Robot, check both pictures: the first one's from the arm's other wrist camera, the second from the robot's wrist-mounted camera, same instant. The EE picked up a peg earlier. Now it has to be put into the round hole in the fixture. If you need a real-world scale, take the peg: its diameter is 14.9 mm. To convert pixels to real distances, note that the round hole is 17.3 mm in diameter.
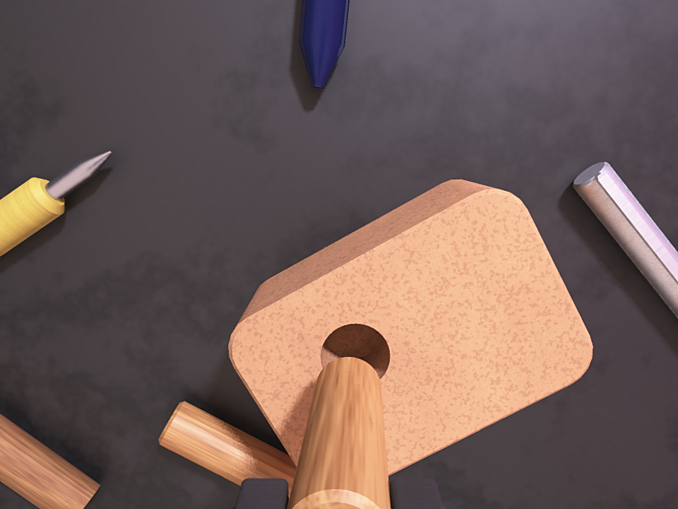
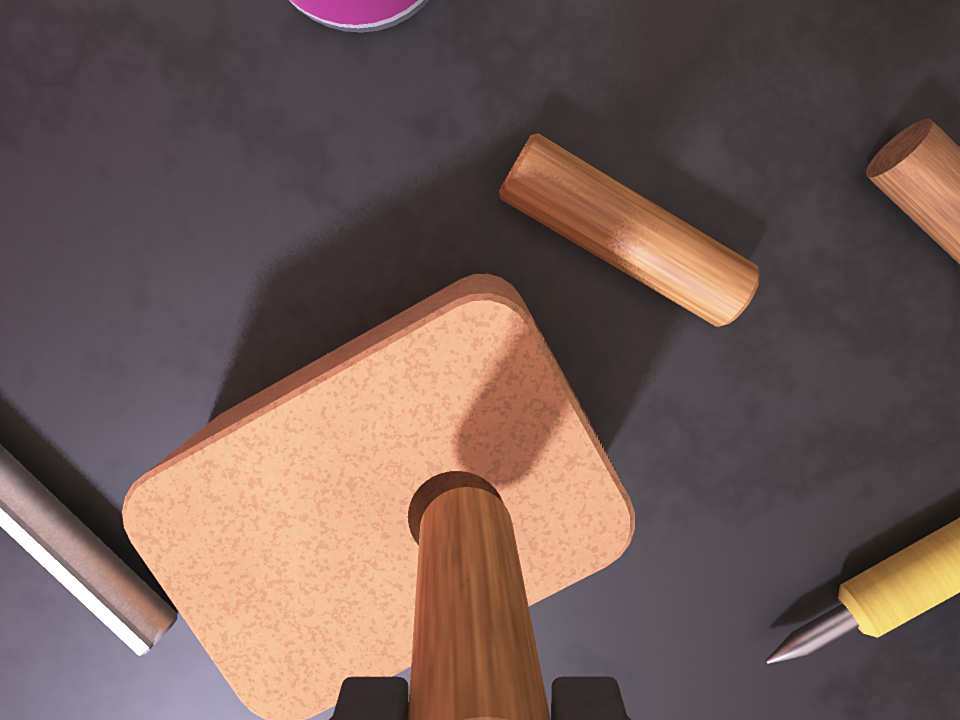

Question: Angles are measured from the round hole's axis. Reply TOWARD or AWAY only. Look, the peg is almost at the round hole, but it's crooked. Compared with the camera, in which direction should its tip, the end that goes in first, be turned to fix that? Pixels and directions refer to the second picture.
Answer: AWAY
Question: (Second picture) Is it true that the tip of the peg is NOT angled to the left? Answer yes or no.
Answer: no
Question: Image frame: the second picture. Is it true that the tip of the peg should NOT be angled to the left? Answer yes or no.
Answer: yes
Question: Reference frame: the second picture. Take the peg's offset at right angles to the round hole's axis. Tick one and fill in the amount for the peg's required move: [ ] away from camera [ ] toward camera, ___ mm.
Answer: Away from camera, 3.0 mm
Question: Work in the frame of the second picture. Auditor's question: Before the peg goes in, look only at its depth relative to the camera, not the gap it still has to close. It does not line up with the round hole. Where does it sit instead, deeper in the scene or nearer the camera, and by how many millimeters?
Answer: Nearer the camera, 3.0 mm
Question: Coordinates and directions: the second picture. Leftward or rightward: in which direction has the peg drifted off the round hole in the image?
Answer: Rightward
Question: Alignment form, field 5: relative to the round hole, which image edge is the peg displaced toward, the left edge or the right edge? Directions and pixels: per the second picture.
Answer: Right edge
